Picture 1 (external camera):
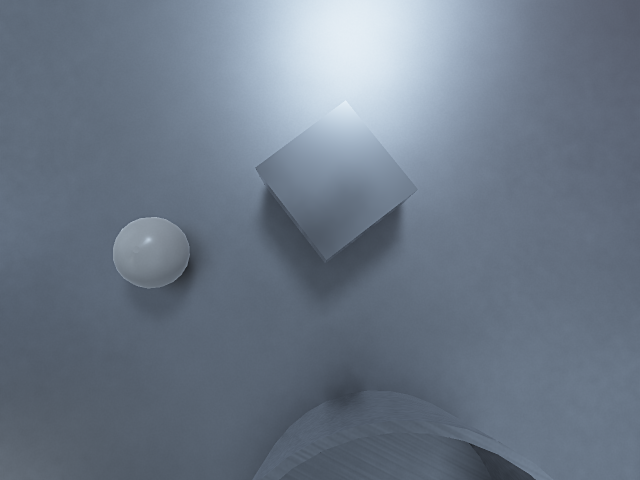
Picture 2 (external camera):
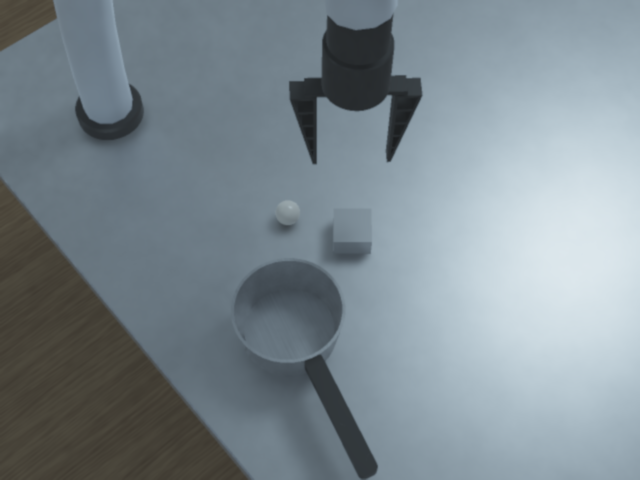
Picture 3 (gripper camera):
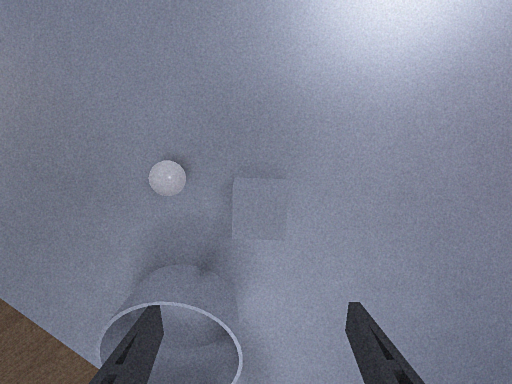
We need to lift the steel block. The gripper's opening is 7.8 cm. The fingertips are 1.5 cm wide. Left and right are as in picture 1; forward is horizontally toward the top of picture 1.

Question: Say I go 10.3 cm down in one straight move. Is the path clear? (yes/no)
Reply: yes
